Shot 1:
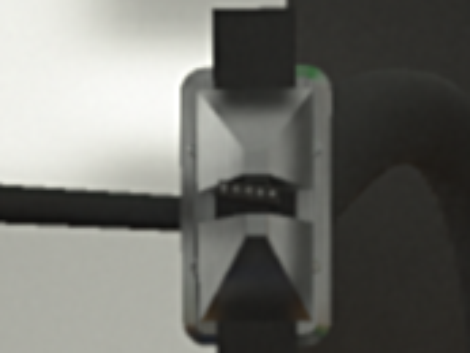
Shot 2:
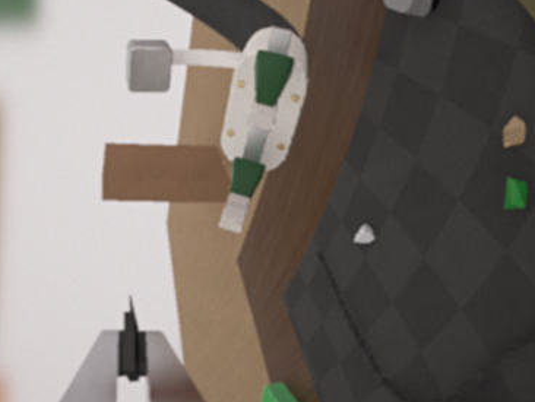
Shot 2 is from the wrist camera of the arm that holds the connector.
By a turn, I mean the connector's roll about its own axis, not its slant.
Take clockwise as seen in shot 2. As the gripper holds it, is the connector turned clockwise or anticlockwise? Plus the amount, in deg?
8° anticlockwise
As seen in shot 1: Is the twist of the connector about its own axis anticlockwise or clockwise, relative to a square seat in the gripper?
Clockwise
